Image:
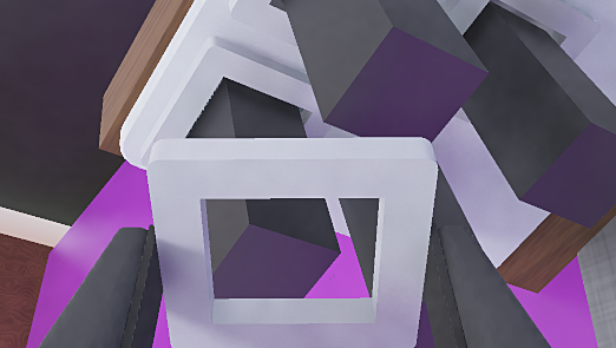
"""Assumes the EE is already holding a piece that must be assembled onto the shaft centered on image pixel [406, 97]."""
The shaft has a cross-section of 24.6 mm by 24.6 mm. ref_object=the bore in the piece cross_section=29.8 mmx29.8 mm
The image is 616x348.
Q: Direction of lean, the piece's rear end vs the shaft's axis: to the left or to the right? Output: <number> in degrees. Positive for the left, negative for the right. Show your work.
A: Leading end at (292, 240)
10 mm back along its center line: (292, 283)
If it were straight, that would be at (302, 284)
The difference has a component of 8.4 px to the left
At about 5.97 px/mm, that's 8.4 / 5.97 = 1.4 mm
Its rear end leans asin(1.4 / 10) = 8° that way, so its leading end points to the right
Final answer: 8

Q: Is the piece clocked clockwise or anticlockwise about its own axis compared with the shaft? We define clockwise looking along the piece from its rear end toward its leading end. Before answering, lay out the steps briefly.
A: Across its leading end, its midline runs from (164, 241) to (420, 239)
Matched to the shaft, that would run from (177, 189) to (397, 287)
So it's rolled about 32° anticlockwise
Final answer: Anticlockwise

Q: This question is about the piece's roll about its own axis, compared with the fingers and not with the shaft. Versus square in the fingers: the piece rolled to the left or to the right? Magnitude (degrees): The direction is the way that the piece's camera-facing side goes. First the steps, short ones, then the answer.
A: Across its leading end, its midline runs from (164, 241) to (420, 239)
Square in the fingers, that would run from (164, 241) to (420, 239)
So it's rolled about 0°
Final answer: 0°

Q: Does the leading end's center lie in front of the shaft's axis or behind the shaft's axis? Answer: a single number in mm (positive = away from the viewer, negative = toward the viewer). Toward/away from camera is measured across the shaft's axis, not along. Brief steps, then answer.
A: Leading end at (292, 240), shaft at (406, 97)
Gap along the axis ≈ 22.7 mm
Pushed straight on, it lands at (274, 158)
Its miss has a component of 13.0 px away from the viewer
Scale that way ≈ 3.79 px/mm
Offset = 13.0 / 3.79 = 3.4 mm
Final answer: 3.4

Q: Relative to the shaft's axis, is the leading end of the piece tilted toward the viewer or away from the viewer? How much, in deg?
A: Away, 5°

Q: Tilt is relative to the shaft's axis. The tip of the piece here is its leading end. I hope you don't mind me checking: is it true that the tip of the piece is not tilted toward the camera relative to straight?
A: Yes

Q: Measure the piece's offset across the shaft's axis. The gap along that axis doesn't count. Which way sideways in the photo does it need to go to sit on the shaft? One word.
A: right

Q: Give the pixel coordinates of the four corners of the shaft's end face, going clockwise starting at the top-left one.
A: (393, 26), (489, 72), (417, 159), (323, 122)

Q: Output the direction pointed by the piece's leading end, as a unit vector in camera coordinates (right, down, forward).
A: [0.00, -0.51, 0.86]

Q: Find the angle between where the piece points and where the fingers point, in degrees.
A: 0°

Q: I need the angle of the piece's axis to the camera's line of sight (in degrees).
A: 44°

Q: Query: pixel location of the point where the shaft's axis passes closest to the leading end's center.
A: (445, 172)

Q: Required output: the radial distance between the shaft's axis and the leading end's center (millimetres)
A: 29.6 mm
